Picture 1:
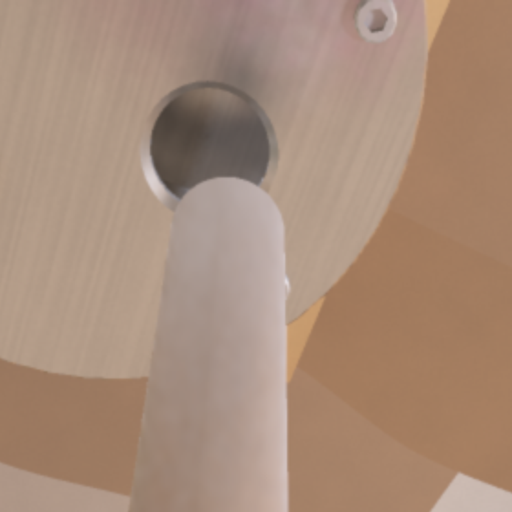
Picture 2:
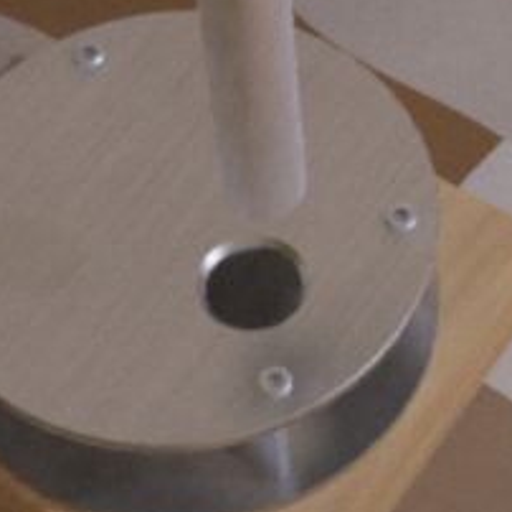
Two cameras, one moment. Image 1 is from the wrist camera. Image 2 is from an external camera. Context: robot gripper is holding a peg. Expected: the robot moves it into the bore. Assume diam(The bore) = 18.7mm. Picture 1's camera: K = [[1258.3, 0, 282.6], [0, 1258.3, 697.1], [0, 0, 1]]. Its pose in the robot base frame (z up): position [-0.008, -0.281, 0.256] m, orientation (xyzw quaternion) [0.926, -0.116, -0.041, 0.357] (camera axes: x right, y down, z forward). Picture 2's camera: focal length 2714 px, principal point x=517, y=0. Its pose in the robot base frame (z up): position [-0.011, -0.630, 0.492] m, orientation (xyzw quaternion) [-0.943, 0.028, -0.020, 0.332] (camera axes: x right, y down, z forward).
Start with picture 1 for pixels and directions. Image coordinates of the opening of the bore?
x=209, y=155

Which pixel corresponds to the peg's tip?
x=228, y=228

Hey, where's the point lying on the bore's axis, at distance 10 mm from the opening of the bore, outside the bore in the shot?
x=207, y=178

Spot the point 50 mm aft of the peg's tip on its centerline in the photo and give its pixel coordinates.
x=215, y=417

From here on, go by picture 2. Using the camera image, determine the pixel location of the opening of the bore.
x=252, y=282

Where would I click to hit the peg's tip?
x=264, y=192

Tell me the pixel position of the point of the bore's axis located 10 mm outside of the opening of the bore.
x=249, y=253

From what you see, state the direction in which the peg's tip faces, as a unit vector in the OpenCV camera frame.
[-0.01, 0.62, 0.79]

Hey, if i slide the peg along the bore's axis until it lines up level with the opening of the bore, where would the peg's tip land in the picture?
x=272, y=283

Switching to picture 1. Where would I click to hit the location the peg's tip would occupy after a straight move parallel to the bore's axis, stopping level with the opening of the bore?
x=233, y=151

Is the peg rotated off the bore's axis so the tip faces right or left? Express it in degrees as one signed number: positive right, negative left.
0

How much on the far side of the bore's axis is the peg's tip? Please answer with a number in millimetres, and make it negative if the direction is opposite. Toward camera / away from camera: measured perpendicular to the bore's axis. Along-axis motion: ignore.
-1.0

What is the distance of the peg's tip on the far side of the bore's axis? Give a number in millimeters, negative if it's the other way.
-1.0

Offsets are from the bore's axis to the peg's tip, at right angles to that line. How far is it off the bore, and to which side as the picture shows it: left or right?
3.6 mm to the right

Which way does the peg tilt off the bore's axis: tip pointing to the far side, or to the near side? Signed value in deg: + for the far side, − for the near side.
-1
